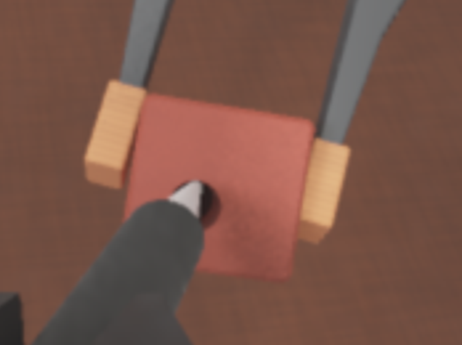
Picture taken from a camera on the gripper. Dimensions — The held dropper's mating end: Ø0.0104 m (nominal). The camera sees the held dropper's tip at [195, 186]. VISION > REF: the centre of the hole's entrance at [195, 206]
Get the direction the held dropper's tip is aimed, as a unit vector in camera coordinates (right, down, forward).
[0.02, -0.20, 0.98]
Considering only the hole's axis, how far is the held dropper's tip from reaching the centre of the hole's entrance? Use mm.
Can't tell exactly from nearly end-on: roughly 4 to 30 mm. A look from the side would settle it.
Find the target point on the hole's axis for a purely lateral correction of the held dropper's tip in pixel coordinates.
[196, 208]
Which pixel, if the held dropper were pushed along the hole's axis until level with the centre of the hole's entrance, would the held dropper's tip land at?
[194, 184]
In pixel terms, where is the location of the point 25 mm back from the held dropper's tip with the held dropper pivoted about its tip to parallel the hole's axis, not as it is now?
[199, 190]
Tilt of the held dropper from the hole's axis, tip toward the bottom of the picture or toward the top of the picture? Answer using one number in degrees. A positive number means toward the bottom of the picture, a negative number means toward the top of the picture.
-11
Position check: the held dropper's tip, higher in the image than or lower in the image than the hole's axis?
Higher
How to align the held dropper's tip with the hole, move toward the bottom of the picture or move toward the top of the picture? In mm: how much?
4.6 mm down
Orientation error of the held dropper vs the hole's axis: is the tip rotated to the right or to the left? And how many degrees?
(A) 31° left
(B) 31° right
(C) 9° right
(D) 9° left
C
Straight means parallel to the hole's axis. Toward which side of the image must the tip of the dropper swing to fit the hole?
Left
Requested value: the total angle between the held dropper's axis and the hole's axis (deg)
14
